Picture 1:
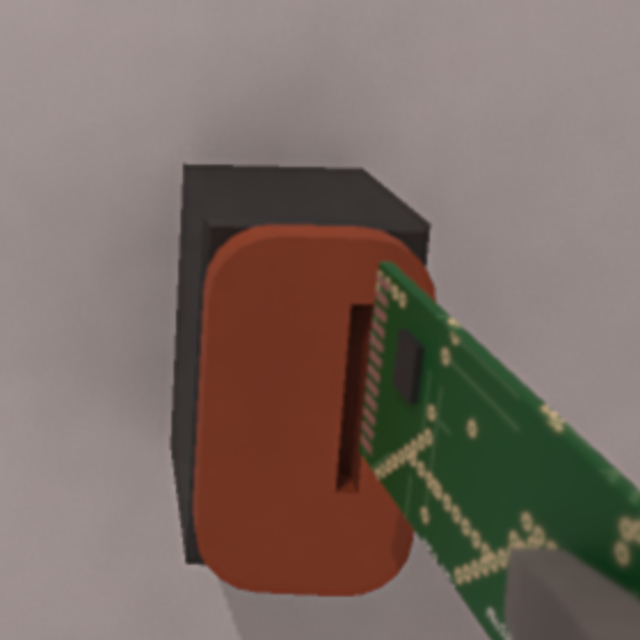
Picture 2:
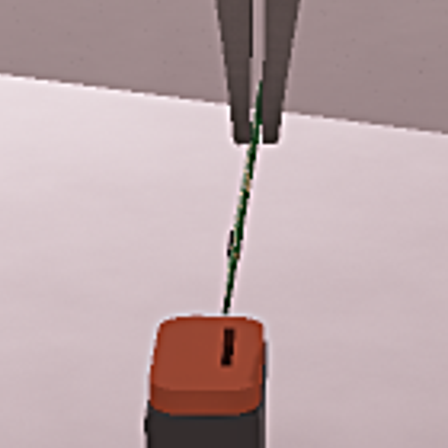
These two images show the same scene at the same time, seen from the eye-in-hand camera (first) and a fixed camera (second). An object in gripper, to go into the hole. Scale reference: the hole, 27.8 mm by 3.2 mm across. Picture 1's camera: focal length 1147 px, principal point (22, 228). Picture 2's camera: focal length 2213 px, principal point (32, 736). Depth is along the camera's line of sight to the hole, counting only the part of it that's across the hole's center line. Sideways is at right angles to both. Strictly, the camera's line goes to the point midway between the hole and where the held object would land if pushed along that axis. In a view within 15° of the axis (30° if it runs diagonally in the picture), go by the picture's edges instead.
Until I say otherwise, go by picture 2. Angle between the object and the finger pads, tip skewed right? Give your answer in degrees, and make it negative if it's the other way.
-9

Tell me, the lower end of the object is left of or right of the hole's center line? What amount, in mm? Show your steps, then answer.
Tip at (227, 293), hole at (228, 347)
Gap along the axis ≈ 12.0 mm
Pushed straight in, it lands at (226, 333)
Its miss has a component of 1.3 px left
Scale that way ≈ 3.54 px/mm
Offset = 1.3 / 3.54 = 0.4 mm
So: Left, 0.4 mm

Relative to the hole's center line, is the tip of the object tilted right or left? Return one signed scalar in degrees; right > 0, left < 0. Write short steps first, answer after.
Tip at (227, 293)
50 mm back along its center line: (256, 126)
If it were straight, that would be at (228, 117)
The difference has a component of 27.6 px right
At about 3.73 px/mm, that's 27.6 / 3.73 = 7.4 mm
Its back end leans asin(7.4 / 50) = 9° that way, so its tip points left
So: -9

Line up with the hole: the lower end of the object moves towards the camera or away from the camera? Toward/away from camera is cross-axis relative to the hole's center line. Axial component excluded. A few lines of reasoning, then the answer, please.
Picture 2: tip at (227, 293), hole at (228, 347)
Picture 1: tip at (374, 358), hole at (354, 400)
Let g be the gap along the axis, d the offset away from picture 2's camera, and s the offset to the right in picture 2
s ≈ -0.4 mm
In picture 2 it looks 15.0 mm out along the axis: 0.92 g + 0.39 d = 15.0
In picture 1 it looks -3.5 mm out along the axis: 0.41 g - 0.8 d + 0.44 s = -3.5
Solving: g = 11.9 mm, d = 10.3 mm
So: Towards

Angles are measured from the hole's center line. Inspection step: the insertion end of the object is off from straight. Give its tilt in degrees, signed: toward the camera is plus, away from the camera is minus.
-6°

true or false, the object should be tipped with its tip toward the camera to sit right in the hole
true
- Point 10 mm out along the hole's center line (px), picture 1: (370, 429)
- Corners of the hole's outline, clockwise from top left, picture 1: (350, 303), (374, 304), (358, 493), (335, 492)
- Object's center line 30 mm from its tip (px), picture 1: (483, 487)
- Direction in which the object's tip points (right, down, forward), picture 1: [-0.08, -0.33, 0.94]
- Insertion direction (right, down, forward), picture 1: [0.07, -0.23, 0.97]
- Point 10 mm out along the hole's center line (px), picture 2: (228, 313)
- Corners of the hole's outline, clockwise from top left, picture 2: (224, 328), (235, 328), (231, 367), (219, 366)
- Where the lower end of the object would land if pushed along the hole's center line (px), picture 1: (354, 328)

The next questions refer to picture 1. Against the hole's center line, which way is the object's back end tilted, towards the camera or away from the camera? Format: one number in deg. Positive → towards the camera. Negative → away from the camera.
-10
